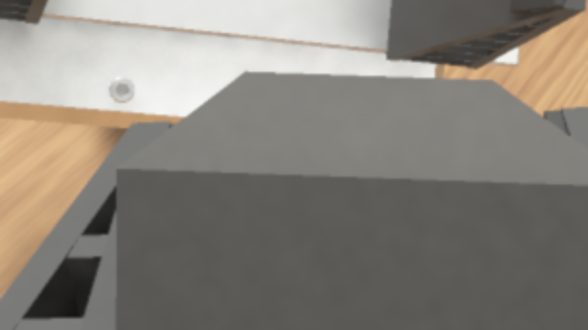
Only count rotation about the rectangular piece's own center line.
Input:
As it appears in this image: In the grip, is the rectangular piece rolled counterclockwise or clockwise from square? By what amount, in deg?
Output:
clockwise, 4.0 deg
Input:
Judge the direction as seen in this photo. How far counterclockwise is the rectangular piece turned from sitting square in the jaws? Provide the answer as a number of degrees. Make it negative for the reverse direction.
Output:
-4.0
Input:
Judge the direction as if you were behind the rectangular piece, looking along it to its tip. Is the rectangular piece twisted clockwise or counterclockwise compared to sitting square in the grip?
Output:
clockwise
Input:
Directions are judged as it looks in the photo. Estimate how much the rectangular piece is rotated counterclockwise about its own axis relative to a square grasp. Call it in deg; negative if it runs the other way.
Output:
-4.0
